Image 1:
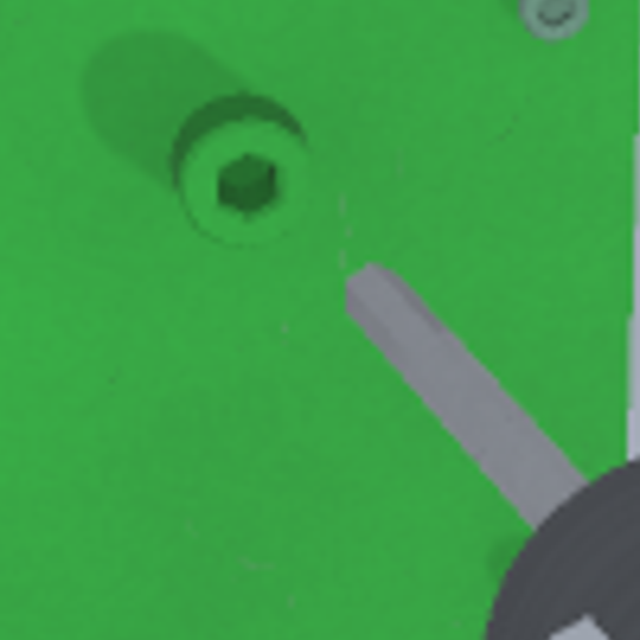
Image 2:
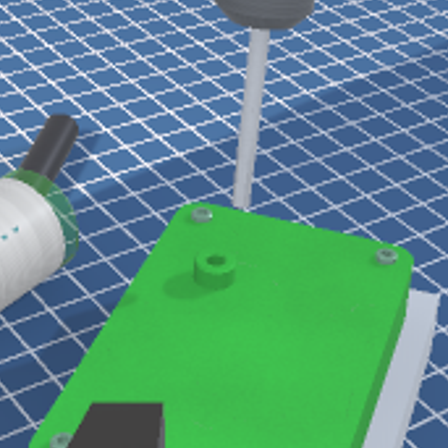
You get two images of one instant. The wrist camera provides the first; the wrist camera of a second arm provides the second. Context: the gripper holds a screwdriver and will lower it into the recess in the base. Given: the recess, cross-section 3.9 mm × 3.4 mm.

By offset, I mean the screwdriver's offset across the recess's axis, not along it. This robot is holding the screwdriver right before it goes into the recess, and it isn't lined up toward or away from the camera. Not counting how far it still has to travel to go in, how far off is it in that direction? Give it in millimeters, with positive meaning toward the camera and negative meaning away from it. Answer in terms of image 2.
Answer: -4.8 mm
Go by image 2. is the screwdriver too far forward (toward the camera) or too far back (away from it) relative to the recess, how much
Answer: too far back, 4.8 mm
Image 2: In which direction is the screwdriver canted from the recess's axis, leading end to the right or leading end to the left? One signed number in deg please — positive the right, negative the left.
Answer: -2.3
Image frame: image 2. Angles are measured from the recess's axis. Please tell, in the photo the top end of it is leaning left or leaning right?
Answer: right
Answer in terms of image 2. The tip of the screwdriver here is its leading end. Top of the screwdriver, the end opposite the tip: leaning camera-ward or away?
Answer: Away
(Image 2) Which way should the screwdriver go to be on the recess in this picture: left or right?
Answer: left
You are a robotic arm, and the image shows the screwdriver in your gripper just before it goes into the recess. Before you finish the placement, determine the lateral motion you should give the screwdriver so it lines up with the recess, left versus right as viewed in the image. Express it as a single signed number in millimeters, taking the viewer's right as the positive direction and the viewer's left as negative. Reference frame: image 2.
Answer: -4.1 mm
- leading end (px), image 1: (370, 290)
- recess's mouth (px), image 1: (248, 187)
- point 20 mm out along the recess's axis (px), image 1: (293, 335)
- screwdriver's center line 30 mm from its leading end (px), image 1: (582, 529)
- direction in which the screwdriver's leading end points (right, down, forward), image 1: [-0.35, -0.39, 0.85]
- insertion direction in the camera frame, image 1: [-0.15, -0.42, 0.89]
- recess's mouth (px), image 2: (215, 259)
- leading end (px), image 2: (240, 205)
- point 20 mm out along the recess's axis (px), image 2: (221, 171)
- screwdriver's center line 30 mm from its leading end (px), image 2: (257, 56)
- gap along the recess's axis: 9.5 mm
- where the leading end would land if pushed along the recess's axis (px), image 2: (237, 246)
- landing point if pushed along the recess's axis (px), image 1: (345, 222)
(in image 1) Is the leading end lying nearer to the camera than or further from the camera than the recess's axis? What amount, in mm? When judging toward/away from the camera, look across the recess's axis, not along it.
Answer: further, 4.1 mm
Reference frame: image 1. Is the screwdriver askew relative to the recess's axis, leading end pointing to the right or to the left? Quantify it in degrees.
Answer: left, 11.0°
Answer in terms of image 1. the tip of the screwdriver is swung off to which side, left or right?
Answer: left
